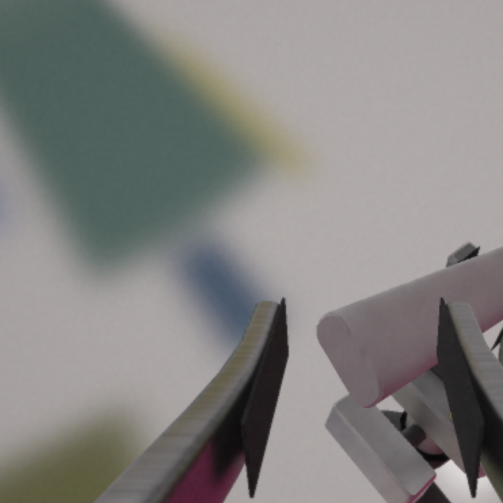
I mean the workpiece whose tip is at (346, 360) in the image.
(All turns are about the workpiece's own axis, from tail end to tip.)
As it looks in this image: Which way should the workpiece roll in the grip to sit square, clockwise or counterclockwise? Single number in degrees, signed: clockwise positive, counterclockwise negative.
-16

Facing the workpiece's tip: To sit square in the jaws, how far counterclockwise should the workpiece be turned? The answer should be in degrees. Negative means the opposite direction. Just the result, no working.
16

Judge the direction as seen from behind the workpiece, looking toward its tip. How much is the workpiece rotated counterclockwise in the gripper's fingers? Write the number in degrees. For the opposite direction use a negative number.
16

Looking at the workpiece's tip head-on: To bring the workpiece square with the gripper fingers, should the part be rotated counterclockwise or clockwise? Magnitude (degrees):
counterclockwise, 16 deg

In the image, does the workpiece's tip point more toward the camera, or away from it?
toward
